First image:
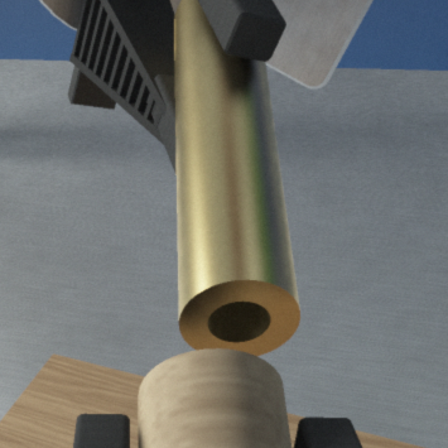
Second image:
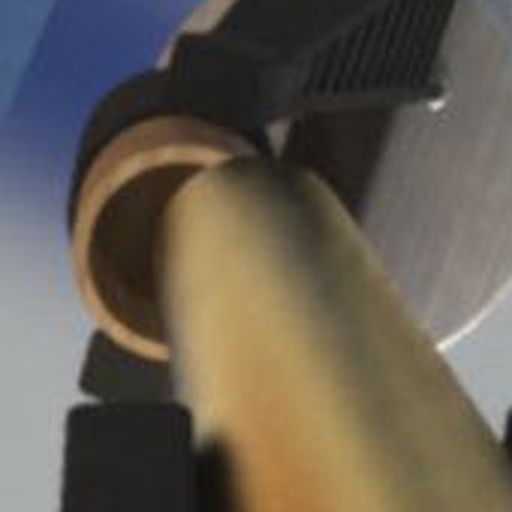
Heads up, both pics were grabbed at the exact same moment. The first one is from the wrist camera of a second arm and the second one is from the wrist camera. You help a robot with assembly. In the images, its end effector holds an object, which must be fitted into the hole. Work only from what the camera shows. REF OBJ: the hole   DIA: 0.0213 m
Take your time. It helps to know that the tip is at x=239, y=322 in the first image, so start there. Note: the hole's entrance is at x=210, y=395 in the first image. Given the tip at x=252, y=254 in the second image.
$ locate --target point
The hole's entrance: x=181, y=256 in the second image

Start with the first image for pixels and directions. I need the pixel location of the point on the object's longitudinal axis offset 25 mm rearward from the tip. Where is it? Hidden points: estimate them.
x=231, y=222

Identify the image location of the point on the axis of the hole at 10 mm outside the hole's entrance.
x=207, y=350

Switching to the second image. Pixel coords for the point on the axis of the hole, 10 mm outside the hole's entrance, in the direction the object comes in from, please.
x=183, y=279

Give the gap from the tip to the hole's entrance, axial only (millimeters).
11.3

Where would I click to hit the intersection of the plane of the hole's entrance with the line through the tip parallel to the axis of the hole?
x=246, y=229

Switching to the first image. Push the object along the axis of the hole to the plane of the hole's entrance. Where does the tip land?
x=244, y=373

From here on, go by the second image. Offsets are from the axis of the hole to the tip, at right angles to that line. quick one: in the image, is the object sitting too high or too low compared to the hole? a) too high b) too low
a

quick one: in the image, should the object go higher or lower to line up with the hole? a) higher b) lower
b

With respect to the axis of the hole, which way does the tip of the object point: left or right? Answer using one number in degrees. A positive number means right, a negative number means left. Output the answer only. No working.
-2

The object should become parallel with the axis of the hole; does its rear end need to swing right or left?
left

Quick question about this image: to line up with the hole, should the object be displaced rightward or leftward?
It should be displaced leftward.

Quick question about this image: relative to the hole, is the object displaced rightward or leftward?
It's displaced rightward.

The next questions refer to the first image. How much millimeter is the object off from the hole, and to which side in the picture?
5.9 mm to the right

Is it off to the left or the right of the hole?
right
